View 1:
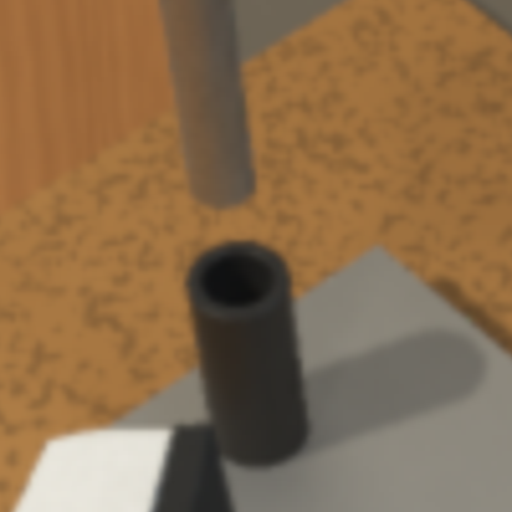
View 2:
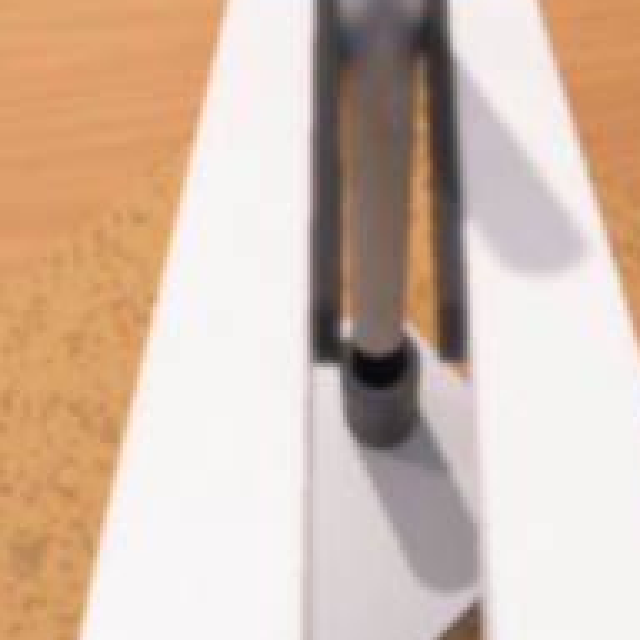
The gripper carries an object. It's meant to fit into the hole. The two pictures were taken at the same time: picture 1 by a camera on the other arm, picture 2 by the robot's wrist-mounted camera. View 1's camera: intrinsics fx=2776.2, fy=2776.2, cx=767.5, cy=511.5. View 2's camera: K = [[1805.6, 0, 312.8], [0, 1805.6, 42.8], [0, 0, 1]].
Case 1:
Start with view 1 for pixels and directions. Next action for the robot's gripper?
It's lined up and straight, so guide it straight in.
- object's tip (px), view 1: [222, 184]
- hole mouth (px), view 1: [237, 277]
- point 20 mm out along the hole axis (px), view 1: [219, 154]
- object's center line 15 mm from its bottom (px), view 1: [208, 84]
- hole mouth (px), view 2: [379, 361]
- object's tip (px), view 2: [377, 327]
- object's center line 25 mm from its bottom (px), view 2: [378, 266]
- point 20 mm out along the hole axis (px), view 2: [378, 318]
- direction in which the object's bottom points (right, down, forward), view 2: [0.03, 0.43, 0.90]
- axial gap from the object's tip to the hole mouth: 15.5 mm
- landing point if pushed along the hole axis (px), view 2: [378, 360]
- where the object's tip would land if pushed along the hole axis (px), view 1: [236, 278]
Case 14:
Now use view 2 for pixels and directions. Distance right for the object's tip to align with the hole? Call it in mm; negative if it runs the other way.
0.2
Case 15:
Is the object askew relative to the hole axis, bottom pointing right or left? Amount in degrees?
left, 1°
